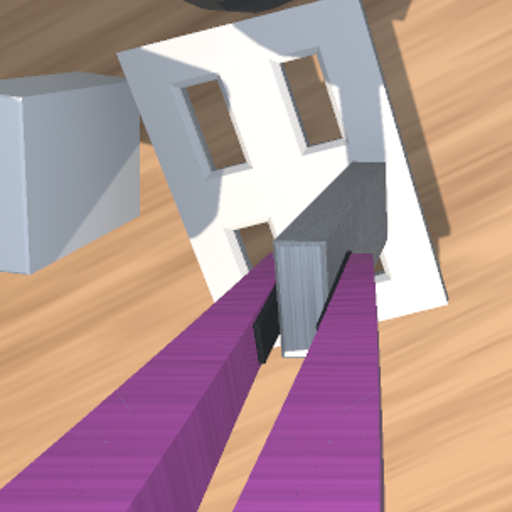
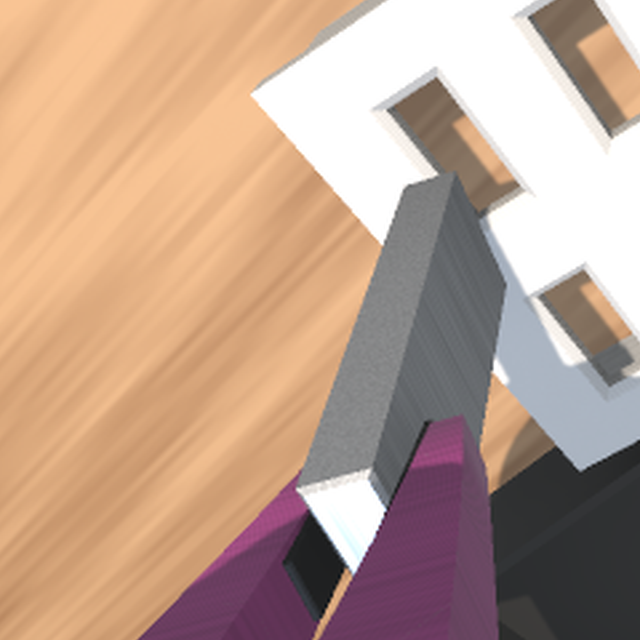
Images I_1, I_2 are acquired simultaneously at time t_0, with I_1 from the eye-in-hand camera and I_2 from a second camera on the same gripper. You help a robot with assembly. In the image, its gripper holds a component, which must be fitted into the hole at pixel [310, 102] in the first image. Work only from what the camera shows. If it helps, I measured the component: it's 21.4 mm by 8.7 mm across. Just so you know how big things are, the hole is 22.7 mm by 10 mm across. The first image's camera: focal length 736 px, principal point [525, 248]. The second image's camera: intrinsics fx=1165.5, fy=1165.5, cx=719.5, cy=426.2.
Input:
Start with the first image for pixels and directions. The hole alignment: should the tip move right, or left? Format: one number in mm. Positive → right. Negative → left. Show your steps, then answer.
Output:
Tip at [370, 200], hole at [310, 102]
Gap along the axis ≈ 1.1 mm
Pushed straight in, it lands at [371, 199]
Its miss has a component of 54.4 px right
Scale that way ≈ 3.76 px/mm
Offset = 54.4 / 3.76 = 14.5 mm
Final answer: -14.5
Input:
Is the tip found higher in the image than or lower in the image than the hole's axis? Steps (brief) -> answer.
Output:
Tip at [370, 200], hole at [310, 102]
Gap along the axis ≈ 1.1 mm
Pushed straight in, it lands at [371, 199]
Its miss has a component of 98.2 px down in the image
Scale that way ≈ 3.72 px/mm
Offset = 98.2 / 3.72 = 26.4 mm
Final answer: Lower
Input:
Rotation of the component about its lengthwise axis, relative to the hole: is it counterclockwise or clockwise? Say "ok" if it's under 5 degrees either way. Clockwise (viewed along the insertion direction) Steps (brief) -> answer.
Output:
Across its tip, its midline runs from [357, 200] to [384, 200]
Matched to the hole, that would run from [357, 203] to [383, 197]
So it's rolled about 15° clockwise
Final answer: Clockwise
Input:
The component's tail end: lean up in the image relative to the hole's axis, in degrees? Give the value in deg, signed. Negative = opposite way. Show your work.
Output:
Tip at [370, 200]
50 mm back along its center line: [334, 254]
If it were straight, that would be at [334, 254]
The difference has a component of 0.0 px down in the image
At about 4.62 px/mm, that's 0.0 / 4.62 = 0.0 mm
Its tail end leans asin(0.0 / 50) = 0° that way
Final answer: 0
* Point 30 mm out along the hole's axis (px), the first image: [279, 114]
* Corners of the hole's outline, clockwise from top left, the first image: [277, 63], [314, 54], [341, 139], [305, 148]
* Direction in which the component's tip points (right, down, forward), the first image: [-0.05, -0.29, 0.96]
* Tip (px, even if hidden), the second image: [457, 234]
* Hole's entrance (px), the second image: [597, 335]
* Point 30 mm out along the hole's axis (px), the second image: [593, 435]
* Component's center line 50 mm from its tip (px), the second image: [413, 408]
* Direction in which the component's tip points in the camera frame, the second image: [-0.07, -0.59, 0.81]
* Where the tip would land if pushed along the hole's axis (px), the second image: [458, 231]
